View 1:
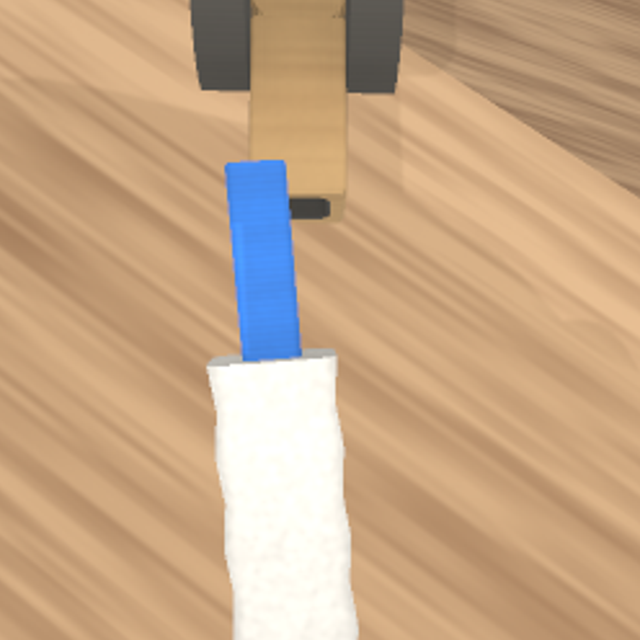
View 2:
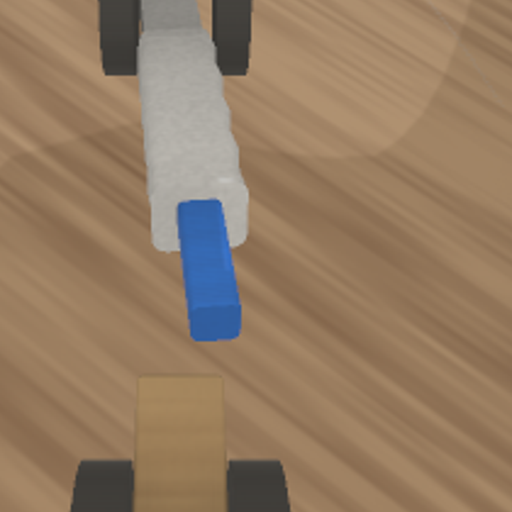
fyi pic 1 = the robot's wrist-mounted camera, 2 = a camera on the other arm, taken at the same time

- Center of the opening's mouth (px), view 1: (298, 208)
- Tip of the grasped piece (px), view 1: (255, 163)
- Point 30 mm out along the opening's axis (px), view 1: (298, 595)
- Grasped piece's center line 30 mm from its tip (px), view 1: (292, 587)
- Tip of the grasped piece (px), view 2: (215, 323)
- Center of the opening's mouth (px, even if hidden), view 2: (180, 390)
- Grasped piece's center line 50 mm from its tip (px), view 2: (170, 24)
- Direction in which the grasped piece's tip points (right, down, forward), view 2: [0.08, 0.56, -0.82]
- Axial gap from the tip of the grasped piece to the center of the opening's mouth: 1 mm
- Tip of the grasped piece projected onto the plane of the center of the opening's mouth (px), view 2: (216, 333)
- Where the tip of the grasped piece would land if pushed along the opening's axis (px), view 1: (255, 151)
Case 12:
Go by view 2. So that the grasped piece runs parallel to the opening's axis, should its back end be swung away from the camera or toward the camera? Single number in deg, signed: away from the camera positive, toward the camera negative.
-17.3
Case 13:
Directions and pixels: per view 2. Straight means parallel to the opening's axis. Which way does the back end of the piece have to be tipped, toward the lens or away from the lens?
Toward the lens
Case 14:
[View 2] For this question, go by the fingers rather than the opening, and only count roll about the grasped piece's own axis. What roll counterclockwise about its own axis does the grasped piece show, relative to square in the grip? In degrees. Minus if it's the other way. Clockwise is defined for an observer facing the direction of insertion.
-0.7
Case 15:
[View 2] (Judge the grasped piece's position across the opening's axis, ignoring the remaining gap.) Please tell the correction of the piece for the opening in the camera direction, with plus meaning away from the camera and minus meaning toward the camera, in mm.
+11 mm
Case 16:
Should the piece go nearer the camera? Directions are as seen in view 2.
No
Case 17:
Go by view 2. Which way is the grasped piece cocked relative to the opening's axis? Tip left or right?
Right
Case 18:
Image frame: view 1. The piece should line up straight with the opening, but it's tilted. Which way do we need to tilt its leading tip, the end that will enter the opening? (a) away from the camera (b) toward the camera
a
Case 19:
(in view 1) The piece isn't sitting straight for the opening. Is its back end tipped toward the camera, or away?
Away
